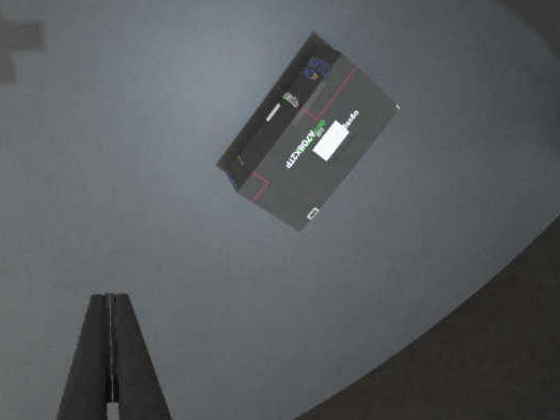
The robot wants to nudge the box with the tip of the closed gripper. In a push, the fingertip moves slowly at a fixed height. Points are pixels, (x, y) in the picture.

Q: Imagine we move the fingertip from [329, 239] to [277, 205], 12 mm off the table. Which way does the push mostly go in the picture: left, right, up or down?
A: left

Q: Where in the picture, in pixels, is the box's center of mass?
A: [313, 140]

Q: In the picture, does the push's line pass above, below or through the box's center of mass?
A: Below it

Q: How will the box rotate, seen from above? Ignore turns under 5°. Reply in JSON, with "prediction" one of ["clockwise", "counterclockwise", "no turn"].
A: {"prediction": "clockwise"}
